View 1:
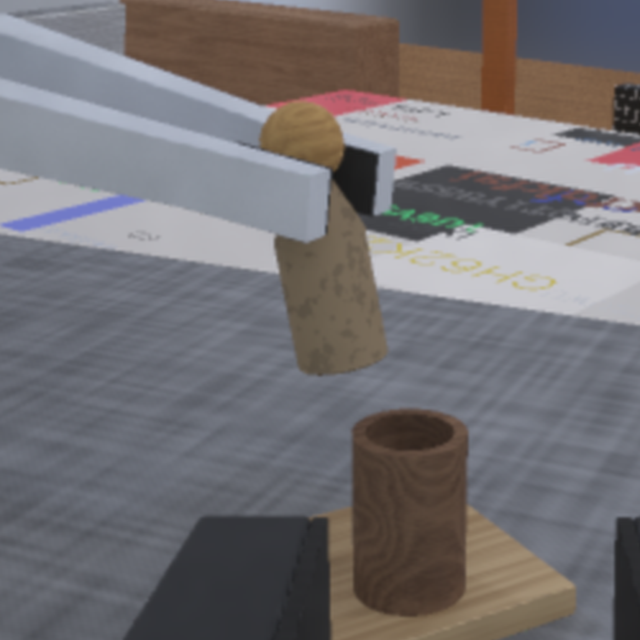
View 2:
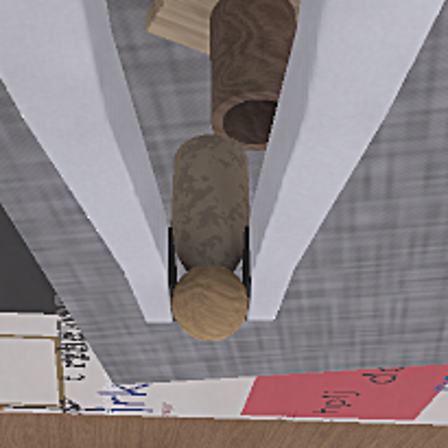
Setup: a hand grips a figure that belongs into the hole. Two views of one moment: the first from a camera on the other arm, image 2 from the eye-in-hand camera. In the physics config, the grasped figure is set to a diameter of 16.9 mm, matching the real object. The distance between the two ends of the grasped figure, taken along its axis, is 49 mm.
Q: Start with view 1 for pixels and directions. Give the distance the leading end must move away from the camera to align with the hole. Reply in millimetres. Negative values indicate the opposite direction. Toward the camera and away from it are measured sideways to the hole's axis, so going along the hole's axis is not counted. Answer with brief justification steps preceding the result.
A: View 1: leading end at (343, 361), hole at (409, 431)
View 2: leading end at (211, 161), hole at (257, 122)
Let g be the gap along the axis, d the offset away from view 1's camera, and s the offset to the right in view 1
s ≈ -12.5 mm
In view 1 it looks 13.0 mm out along the axis: 0.91 g + 0.41 d + 0.01 s = 13.0
In view 2 it looks -11.0 mm across the axis (right is positive): 0.87 d + 0.49 s = -11.0
Solving: g = 16.9 mm, d = -5.6 mm
So: +5.6

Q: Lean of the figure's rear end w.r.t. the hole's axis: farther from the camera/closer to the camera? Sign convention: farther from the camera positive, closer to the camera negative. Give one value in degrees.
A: +5

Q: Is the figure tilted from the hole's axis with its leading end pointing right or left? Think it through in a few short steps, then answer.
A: Leading end at (343, 361)
30 mm back along its center line: (313, 204)
If it were straight, that would be at (341, 205)
The difference has a component of 28.9 px left
At about 5.58 px/mm, that's 28.9 / 5.58 = 5.2 mm
Its rear end leans asin(5.2 / 30) = 10° that way, so its leading end points right
So: right

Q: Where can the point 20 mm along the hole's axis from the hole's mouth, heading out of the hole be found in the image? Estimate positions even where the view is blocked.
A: (410, 335)

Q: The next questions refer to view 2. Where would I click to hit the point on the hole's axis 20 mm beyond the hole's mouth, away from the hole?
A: (260, 190)

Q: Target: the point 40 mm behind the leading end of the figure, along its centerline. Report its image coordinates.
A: (209, 298)

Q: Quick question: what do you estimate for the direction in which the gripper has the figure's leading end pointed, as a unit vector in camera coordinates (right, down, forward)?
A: [0.01, -0.76, 0.65]

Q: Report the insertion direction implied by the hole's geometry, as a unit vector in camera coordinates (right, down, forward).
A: [-0.01, -0.87, 0.49]

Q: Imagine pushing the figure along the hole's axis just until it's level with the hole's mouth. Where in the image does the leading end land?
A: (210, 103)

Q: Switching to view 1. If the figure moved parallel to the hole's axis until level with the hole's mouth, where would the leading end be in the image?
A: (344, 444)
